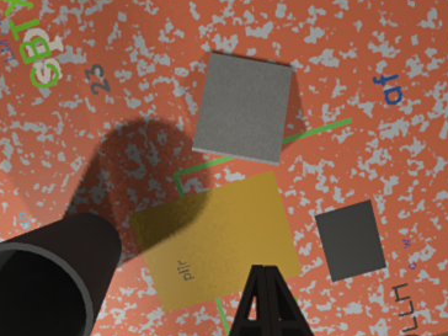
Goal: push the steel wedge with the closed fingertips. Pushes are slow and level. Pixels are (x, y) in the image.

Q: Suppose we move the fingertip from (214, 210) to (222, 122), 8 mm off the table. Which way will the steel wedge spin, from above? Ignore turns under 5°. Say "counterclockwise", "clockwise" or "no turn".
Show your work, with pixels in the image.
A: In the image, it goes mostly up.
The center of mass is at (240, 121).
The push's line passes left of the center of mass.
Pushing up, left of the center of mass, turns it clockwise.
Answer: clockwise
